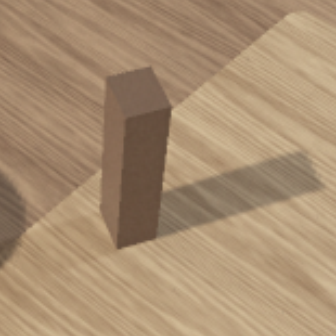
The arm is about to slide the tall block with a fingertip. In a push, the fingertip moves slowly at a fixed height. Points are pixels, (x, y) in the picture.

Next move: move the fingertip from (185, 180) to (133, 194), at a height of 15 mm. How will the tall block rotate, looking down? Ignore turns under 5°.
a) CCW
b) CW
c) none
a
